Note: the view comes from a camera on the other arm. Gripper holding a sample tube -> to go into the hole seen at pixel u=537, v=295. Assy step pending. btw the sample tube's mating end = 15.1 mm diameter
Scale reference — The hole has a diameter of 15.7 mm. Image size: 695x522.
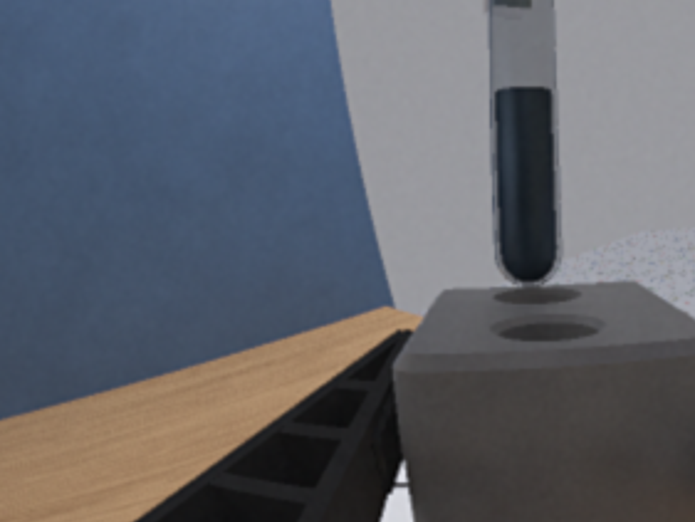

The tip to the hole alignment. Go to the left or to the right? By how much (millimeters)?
Right, 2 mm
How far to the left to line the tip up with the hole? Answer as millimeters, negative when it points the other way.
-2
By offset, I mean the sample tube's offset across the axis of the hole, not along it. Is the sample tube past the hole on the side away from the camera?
Yes
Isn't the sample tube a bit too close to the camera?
No
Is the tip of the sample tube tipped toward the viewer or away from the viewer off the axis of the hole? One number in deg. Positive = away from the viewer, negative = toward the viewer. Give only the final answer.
0
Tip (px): [529, 286]
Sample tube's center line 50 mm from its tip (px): [522, 63]
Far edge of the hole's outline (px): [536, 289]
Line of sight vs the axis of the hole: 80 deg
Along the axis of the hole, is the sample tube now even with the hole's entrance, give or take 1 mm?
Yes
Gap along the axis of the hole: 0 mm
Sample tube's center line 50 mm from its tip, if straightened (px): [522, 63]
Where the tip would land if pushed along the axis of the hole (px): [529, 286]
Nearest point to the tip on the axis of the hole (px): [537, 294]
